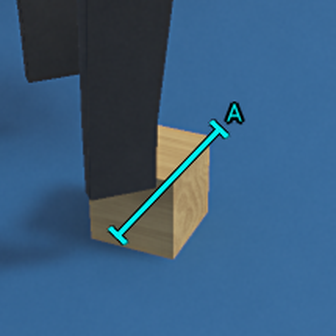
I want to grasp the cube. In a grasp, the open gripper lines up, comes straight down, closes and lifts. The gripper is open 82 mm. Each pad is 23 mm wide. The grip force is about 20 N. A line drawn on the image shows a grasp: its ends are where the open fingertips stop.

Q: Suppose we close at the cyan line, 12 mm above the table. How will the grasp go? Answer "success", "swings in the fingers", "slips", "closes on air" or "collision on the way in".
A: success
